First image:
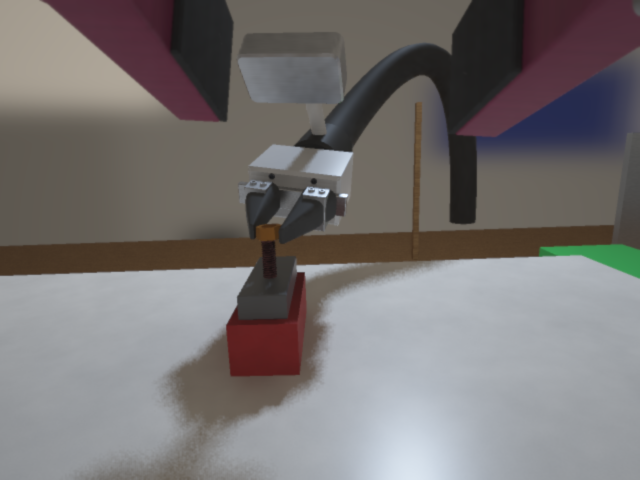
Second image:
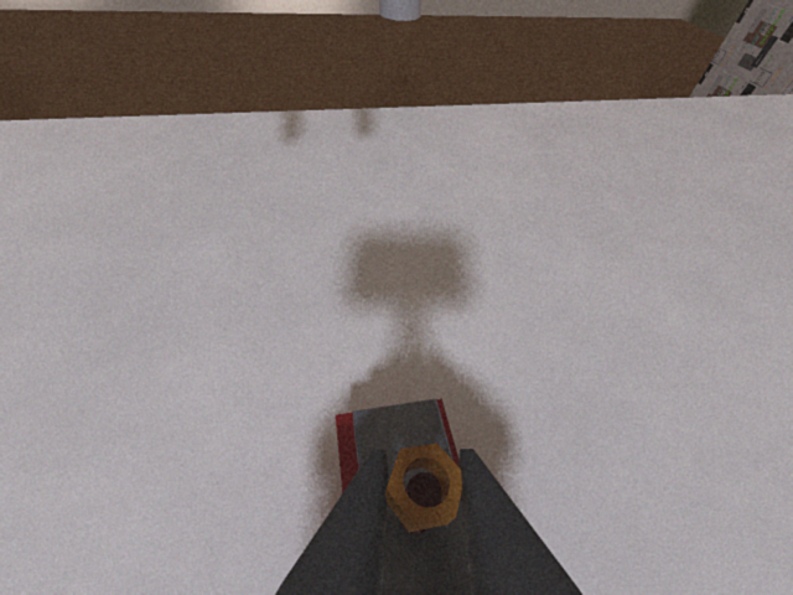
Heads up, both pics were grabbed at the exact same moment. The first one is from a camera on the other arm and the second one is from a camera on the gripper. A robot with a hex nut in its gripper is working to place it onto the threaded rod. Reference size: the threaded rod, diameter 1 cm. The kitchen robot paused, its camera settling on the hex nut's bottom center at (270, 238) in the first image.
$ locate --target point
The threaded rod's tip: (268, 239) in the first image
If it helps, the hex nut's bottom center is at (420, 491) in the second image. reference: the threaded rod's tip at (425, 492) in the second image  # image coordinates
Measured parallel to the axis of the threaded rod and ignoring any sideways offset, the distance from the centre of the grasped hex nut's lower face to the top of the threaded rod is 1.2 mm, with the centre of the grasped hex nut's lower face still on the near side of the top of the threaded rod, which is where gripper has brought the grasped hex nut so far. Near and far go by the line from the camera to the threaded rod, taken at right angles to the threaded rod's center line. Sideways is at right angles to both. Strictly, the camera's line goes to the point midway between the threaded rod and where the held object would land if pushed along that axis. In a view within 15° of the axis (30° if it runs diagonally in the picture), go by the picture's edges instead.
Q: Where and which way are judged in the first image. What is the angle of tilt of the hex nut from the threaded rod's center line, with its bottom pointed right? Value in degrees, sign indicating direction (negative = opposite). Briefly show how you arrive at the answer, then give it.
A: Bottom at (270, 238)
10 mm back along its center line: (268, 223)
If it were straight, that would be at (269, 223)
The difference has a component of 0.7 px left
At about 1.49 px/mm, that's 0.7 / 1.49 = 0.5 mm
Its tail end leans asin(0.5 / 10) = 3° that way, so its bottom points right
So: 3

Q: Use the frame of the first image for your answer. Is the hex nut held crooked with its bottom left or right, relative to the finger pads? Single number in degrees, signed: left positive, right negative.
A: -10

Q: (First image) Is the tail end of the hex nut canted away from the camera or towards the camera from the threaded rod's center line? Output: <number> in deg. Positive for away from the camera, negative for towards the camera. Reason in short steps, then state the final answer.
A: If it were straight, the hex nut would be seen about 77° from end-on
It's seen about 79° from end-on
Its tail end leans 79 - 77 = 2° away from the camera, so its bottom points towards the camera
So: 2

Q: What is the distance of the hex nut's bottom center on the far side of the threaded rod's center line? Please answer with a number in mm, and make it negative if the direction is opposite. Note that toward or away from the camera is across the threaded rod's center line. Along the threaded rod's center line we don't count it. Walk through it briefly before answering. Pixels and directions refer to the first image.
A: The first image: bottom at (270, 238), threaded rod at (268, 239)
The second image: bottom at (420, 491), threaded rod at (425, 492)
Let g be the gap along the axis, d the offset away from the first image's camera, and s the offset to the right in the first image
s ≈ 1.4 mm
In the first image it looks 1.1 mm out along the axis: 0.97 g + 0.22 d = 1.1
In the second image it looks -1.3 mm across the axis (right is positive): 0.75 d - 0.66 s = -1.3
Solving: g = 1.2 mm, d = -0.5 mm
So: -0.5

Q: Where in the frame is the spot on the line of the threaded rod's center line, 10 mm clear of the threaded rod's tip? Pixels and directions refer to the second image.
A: (431, 480)

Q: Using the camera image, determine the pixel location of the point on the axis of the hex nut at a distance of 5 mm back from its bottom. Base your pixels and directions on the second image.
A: (424, 485)

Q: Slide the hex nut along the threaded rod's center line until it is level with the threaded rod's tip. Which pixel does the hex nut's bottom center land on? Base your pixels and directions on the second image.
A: (419, 492)

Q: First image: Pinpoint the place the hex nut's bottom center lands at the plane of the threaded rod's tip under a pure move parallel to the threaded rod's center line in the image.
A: (270, 239)

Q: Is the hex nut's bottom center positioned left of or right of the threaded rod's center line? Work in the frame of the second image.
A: left
